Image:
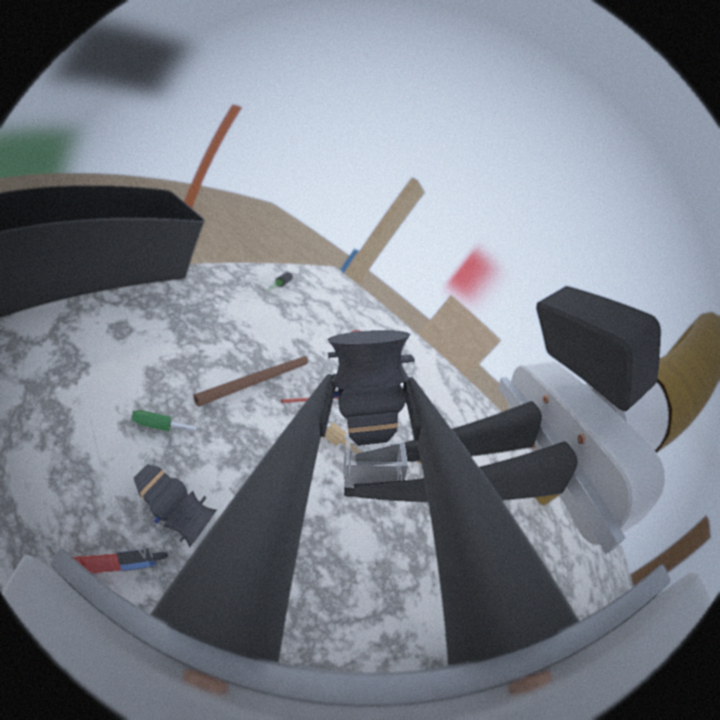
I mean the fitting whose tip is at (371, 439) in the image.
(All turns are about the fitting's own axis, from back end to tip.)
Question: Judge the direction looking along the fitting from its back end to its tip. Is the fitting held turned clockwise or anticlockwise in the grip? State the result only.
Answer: anticlockwise
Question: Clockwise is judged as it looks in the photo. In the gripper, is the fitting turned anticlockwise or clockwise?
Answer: anticlockwise
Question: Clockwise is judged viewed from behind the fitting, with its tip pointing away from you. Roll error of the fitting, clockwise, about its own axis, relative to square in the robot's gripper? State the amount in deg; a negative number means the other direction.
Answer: -8
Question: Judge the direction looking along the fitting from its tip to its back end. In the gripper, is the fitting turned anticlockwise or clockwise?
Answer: clockwise
